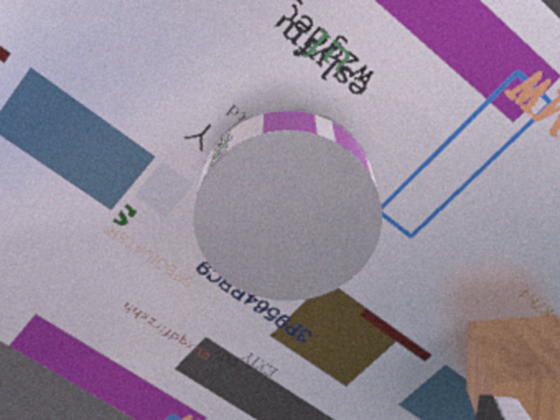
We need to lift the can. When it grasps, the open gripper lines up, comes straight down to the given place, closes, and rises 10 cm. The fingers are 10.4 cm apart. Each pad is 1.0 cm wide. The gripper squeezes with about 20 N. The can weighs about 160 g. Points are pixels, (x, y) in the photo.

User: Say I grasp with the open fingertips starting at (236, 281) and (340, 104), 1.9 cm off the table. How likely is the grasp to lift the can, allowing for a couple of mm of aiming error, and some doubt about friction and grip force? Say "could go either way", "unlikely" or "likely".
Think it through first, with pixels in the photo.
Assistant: Way in: clear.
The fingers overlap it by 1.6 cm from their tips.
Width at the pads: 8.4 cm
Once gripped, the pads press on it head-on.
Weight: about 160 g
Center of mass: (287, 204), 0.3 cm horizontally from the middle of where it's gripped
The pads can hold that.
Answer: likely
